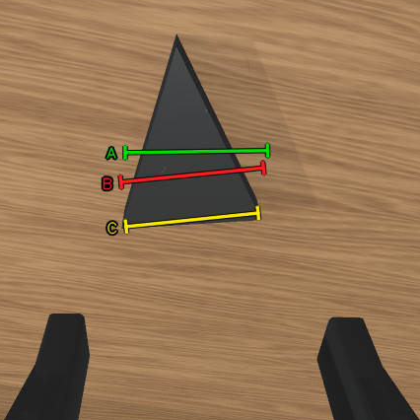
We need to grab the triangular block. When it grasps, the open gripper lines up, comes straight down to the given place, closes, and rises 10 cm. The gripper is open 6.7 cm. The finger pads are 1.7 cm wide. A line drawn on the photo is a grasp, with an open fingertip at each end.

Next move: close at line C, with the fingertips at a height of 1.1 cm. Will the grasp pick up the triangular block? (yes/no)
no
